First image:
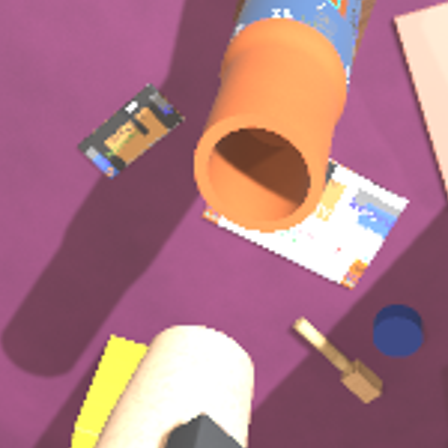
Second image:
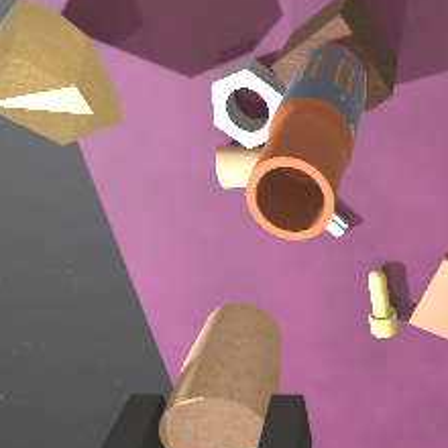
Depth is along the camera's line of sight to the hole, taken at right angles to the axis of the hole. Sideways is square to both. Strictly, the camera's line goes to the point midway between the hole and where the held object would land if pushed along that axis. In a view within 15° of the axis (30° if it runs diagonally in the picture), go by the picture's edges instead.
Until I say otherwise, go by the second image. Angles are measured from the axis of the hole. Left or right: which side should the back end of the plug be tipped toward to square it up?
Left
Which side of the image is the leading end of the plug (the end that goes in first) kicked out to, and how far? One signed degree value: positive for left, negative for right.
3°
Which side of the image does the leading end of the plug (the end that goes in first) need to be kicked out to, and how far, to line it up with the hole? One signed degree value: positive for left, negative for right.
-3°
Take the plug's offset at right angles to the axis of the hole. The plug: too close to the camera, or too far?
Too far
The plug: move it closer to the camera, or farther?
Closer
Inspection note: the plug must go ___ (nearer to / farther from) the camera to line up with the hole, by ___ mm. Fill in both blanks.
Nearer to, 2 mm
